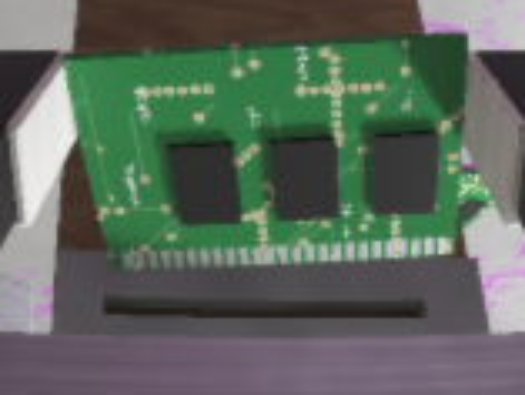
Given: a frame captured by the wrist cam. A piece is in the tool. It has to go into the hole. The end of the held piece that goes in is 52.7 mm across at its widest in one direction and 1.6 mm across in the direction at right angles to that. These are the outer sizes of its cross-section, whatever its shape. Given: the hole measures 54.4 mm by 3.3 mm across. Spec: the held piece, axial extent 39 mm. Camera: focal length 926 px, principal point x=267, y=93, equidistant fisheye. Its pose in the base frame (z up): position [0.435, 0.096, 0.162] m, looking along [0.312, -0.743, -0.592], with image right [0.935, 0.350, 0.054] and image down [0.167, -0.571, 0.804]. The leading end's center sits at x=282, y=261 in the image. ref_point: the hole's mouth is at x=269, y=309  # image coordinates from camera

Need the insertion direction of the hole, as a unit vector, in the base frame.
[0.21, -0.98, 0.00]
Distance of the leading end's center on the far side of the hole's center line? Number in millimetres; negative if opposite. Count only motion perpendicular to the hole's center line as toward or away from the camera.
+1.8
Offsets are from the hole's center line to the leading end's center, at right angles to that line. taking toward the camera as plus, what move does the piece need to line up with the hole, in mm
+1.8 mm
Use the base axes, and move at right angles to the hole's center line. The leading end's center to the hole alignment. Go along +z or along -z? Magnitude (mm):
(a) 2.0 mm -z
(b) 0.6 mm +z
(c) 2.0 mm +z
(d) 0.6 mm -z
c
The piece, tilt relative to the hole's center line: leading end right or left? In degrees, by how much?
Right, 18°
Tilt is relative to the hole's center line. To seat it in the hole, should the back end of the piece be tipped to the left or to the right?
right
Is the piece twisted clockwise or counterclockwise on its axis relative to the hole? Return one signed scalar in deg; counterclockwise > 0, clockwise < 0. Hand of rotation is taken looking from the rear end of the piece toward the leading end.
-5
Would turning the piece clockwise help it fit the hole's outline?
No.
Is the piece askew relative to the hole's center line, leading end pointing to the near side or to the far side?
Near side
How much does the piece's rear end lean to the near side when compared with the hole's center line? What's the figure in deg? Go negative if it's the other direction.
-13
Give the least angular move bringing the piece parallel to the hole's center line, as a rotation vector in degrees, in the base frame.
[18, 4, -12]
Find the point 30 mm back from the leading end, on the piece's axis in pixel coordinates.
x=267, y=102
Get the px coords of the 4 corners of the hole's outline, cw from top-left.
x=104, y=296, x=424, y=300, x=426, y=317, x=103, y=314
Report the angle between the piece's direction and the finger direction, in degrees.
74°
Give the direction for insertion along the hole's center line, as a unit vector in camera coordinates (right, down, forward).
[-0.15, 0.59, 0.79]
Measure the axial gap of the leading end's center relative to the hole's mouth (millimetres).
14.1 mm
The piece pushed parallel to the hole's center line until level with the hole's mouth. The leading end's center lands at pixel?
x=268, y=298
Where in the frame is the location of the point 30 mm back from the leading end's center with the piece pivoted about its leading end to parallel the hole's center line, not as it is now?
x=321, y=155
